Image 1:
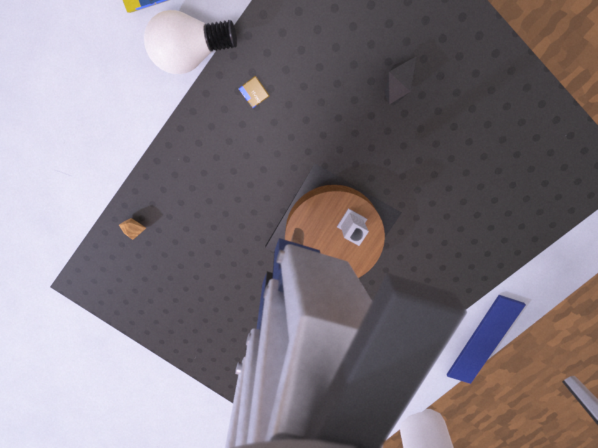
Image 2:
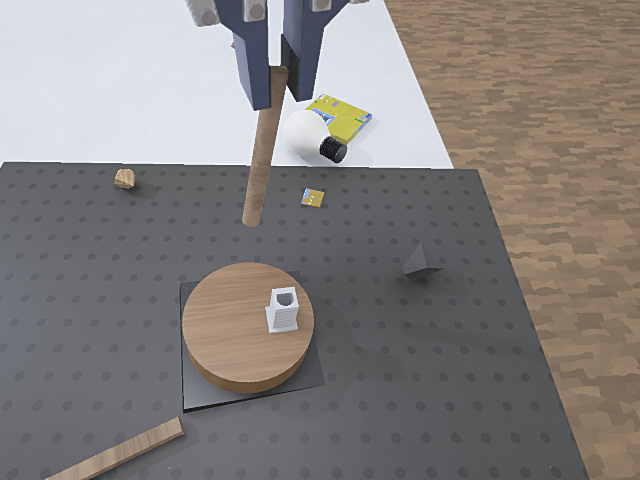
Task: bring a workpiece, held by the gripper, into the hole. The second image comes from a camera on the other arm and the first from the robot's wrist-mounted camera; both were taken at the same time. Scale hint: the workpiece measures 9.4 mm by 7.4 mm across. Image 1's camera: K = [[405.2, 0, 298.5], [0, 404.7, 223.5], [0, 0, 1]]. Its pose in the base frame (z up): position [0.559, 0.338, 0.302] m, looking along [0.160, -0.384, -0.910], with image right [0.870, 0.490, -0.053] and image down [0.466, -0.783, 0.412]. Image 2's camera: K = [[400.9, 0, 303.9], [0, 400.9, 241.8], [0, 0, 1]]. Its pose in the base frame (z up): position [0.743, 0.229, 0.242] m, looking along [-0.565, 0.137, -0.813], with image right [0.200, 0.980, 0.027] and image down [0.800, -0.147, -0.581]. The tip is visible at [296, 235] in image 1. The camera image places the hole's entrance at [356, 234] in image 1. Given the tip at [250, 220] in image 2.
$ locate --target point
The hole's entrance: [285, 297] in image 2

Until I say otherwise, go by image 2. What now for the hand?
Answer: Swing the workpiece's rear end 5.1 degrees to the left and 7.3 degrees toward the viewer, pivoting on its tip. Twist it 10.4 degrees clockwise, as seen from its rear end. Shift the workpiece 22.8 mm to the right and 34.8 mm toward the viewer. Then guide it straight in.
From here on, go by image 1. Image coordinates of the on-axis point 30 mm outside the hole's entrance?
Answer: [362, 251]
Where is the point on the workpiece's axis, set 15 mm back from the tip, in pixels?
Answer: [295, 240]
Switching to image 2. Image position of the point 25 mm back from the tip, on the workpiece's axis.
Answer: [257, 185]
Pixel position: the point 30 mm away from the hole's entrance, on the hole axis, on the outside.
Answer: [291, 267]
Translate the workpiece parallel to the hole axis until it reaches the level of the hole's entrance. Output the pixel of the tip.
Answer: [250, 242]
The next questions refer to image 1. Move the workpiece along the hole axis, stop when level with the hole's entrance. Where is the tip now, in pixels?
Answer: [297, 225]
